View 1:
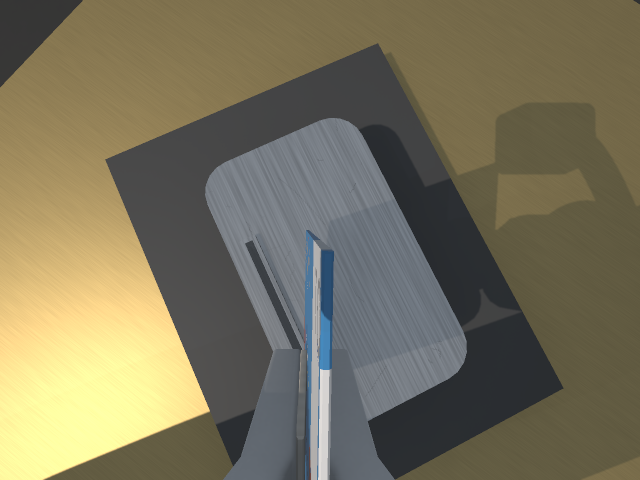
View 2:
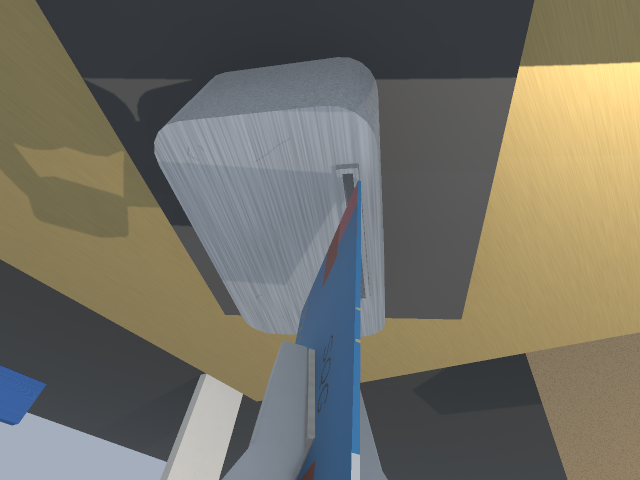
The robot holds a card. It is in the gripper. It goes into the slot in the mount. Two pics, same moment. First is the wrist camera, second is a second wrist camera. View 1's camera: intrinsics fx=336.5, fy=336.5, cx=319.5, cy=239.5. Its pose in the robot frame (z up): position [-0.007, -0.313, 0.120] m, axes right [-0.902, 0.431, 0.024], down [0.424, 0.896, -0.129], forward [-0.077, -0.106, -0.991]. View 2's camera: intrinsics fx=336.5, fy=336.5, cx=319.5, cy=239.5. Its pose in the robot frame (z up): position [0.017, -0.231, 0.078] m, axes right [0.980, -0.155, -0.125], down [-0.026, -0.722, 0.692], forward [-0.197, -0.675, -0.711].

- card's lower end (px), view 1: (306, 310)
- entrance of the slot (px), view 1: (281, 313)
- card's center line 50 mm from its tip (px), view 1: (310, 380)
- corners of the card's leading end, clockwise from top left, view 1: (305, 234), (308, 234), (306, 385), (303, 385)
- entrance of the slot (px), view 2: (356, 246)
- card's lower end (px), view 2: (327, 254)
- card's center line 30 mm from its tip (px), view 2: (316, 328)
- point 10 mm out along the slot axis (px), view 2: (354, 269)
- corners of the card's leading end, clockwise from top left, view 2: (356, 184), (359, 185), (305, 308), (302, 308)
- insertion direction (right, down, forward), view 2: [0.13, -0.69, 0.71]
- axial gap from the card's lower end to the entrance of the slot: 0.58 cm
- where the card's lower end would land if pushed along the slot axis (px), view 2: (329, 242)
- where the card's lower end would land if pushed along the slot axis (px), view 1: (306, 309)

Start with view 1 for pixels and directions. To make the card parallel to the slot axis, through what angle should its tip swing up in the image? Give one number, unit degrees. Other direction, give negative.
-10

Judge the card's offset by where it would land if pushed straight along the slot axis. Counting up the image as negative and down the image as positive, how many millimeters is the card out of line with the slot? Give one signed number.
-1.4 mm

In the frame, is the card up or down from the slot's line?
It's up from the line in the frame.

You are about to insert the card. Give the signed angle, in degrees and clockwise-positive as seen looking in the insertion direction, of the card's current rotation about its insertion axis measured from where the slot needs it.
+26°

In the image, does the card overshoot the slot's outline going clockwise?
Yes.

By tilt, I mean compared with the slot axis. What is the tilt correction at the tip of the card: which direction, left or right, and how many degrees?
Right, 2°

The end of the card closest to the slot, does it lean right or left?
It leans left.
